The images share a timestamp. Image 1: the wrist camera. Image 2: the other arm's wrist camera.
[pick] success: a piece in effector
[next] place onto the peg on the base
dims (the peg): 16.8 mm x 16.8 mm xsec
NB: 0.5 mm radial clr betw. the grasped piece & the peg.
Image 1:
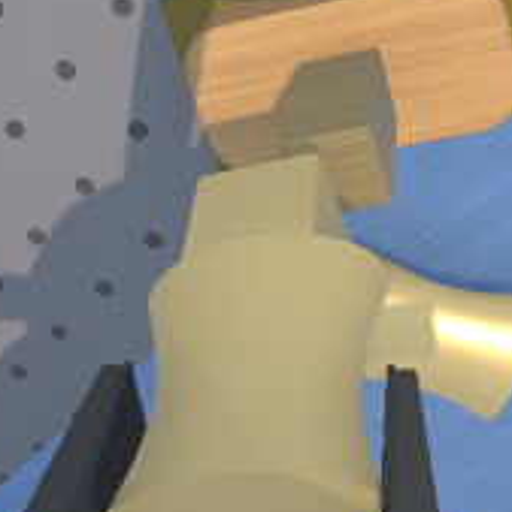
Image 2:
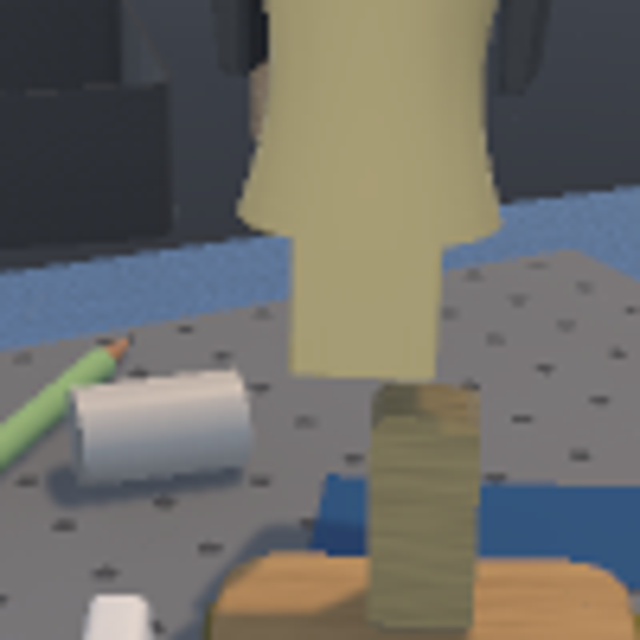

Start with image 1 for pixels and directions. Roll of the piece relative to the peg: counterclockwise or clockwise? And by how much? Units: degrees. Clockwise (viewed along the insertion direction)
Counterclockwise, 1°

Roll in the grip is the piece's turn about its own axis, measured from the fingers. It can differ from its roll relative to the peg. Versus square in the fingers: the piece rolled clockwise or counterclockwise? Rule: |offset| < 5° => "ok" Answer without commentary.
Counterclockwise

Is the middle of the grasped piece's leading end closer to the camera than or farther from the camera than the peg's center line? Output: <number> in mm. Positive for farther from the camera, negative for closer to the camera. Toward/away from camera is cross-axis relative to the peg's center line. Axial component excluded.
+3.7

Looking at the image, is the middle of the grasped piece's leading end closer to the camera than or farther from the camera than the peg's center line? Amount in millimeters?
Farther, 3.7 mm

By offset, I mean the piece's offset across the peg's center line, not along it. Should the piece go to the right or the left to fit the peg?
It should go to the right.

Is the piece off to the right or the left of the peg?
It's off to the left.

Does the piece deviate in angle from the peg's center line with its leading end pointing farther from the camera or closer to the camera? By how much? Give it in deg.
Closer, 4°

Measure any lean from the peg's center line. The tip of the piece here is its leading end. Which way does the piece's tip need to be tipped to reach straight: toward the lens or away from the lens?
Away from the lens, by 4°.

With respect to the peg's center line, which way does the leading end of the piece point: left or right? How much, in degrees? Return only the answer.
Left, 4°

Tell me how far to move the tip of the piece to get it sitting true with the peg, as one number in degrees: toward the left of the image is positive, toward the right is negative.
-4°

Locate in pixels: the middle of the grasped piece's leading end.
(275, 213)

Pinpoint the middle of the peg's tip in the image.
(335, 180)

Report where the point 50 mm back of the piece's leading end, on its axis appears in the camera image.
(252, 434)

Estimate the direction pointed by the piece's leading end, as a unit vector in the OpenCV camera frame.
[-0.05, -0.56, 0.83]

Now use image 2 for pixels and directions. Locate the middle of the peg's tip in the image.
(426, 401)

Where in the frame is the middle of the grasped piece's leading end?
(363, 346)

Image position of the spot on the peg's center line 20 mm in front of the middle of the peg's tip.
(429, 278)

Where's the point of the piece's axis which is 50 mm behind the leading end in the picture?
(378, 30)

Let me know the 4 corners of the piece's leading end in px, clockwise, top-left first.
(297, 312), (434, 319), (435, 382), (288, 375)

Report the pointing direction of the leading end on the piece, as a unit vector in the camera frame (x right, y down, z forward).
[-0.06, 0.90, 0.43]

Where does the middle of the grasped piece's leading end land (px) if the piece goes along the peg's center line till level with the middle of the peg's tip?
(363, 398)

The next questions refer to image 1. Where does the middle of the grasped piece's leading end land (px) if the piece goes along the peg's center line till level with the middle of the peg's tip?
(281, 187)

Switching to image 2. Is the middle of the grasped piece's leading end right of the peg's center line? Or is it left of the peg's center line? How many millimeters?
Left, 9.7 mm

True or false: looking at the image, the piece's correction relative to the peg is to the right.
True

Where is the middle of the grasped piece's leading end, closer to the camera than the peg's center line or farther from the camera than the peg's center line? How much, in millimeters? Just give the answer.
Farther, 0.6 mm
